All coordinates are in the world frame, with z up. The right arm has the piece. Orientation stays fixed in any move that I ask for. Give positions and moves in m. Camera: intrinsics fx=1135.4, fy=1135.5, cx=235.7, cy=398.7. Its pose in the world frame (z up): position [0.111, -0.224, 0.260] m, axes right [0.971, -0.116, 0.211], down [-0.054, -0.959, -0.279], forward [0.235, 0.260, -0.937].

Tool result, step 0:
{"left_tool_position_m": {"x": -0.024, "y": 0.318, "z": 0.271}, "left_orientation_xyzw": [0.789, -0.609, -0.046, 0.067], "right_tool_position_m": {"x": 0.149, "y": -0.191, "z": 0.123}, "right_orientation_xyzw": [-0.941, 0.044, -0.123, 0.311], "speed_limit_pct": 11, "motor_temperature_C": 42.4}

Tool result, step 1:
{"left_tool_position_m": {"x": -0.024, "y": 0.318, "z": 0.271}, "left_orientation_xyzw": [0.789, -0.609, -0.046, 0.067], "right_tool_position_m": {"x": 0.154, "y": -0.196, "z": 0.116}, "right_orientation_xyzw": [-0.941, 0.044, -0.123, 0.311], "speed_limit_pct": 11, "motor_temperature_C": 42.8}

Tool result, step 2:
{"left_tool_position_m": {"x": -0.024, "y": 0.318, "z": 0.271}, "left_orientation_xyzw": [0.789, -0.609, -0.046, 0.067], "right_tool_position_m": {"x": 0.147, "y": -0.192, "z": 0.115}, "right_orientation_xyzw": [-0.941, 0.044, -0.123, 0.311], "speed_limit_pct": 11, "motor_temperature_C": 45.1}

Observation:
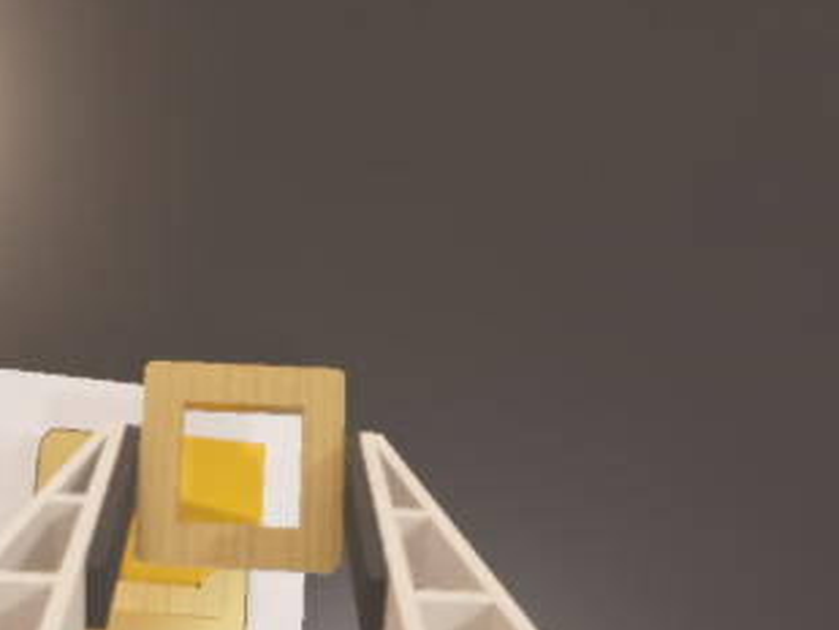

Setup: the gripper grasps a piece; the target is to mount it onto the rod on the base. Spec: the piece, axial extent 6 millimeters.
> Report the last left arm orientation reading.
[0.789, -0.609, -0.046, 0.067]
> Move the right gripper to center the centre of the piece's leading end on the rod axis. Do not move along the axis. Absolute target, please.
{"x": 0.147, "y": -0.190, "z": 0.115}
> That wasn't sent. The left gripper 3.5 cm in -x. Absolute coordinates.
{"x": -0.059, "y": 0.318, "z": 0.271}
